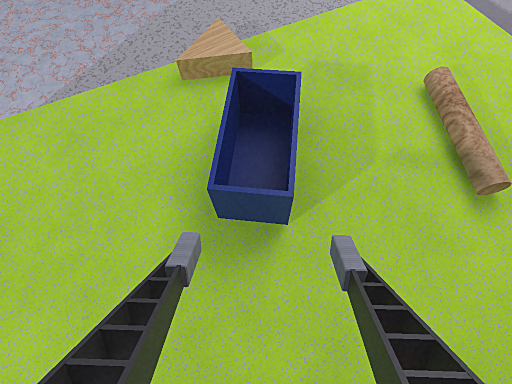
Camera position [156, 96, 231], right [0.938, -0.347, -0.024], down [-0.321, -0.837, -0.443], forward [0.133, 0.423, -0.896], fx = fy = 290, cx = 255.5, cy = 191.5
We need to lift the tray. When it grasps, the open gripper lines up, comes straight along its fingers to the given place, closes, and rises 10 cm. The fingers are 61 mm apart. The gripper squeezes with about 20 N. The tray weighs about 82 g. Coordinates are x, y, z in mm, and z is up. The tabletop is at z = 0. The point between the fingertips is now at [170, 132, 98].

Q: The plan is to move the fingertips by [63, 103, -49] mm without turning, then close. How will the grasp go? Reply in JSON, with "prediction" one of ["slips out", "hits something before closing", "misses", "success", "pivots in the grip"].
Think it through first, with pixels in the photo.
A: Open fingertips: [253, 116] and [330, 117]
Their height above the table: 49 mm
Way in: clear.
The fingers overlap it by 14 mm from their tips.
Width at the pads: 4 mm
Once gripped, the pads press on it head-on.
Weight: about 82 g
Center of mass: [259, 148]
The pads can hold that.
Answer: {"prediction": "success"}
